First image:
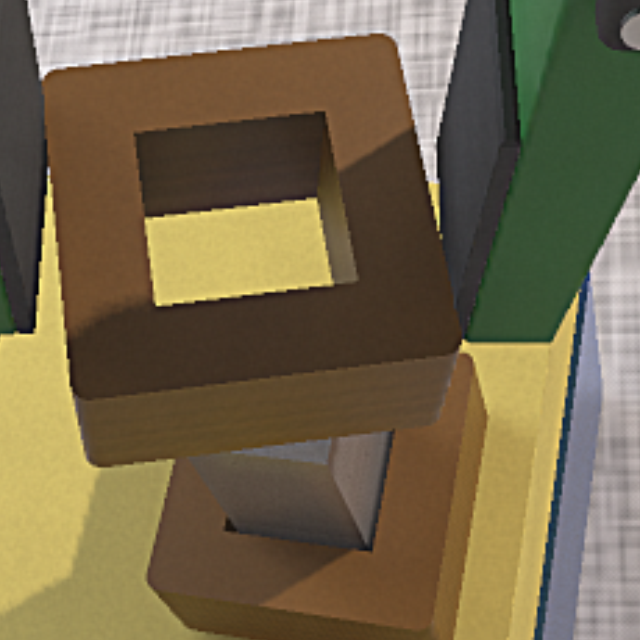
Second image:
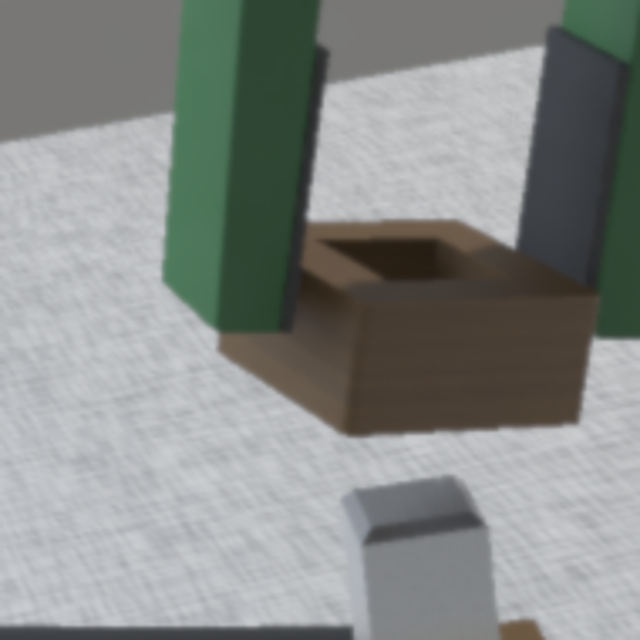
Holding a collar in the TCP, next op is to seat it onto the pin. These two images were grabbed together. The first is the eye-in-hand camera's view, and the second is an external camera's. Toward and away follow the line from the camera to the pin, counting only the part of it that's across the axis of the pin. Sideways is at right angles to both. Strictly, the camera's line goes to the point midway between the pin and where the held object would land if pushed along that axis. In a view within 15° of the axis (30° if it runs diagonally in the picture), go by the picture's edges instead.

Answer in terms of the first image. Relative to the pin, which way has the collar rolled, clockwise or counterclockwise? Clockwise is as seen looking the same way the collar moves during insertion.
Counterclockwise
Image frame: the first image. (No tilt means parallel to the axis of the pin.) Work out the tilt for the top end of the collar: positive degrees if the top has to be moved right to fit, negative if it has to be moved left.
-12°
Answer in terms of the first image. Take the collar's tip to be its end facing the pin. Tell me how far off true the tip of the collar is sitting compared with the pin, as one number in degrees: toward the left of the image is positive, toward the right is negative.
12°
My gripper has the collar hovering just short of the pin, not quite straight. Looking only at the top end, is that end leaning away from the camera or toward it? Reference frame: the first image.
Toward the camera.
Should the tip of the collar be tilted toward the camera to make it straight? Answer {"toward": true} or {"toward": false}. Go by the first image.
{"toward": true}
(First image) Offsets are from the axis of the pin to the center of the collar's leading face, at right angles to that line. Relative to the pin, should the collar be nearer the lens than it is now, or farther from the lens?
Nearer
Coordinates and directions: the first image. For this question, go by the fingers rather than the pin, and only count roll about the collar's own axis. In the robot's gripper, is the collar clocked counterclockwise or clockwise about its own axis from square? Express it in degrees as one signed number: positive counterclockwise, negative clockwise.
9
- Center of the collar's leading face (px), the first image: (241, 287)
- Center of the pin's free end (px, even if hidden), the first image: (264, 378)
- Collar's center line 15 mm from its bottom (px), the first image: (243, 213)
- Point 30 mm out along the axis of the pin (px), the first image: (192, 238)
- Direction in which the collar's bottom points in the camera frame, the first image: [-0.01, 0.49, 0.87]
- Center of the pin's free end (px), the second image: (412, 500)
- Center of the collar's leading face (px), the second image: (395, 387)
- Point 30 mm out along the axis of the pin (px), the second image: (389, 268)
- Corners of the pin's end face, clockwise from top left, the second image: (353, 489), (452, 474), (472, 511), (370, 527)
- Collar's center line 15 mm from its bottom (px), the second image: (412, 270)
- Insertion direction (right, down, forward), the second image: [0.11, 0.94, 0.32]
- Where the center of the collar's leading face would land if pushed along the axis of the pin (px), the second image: (405, 489)
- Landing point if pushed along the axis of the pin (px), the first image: (270, 345)
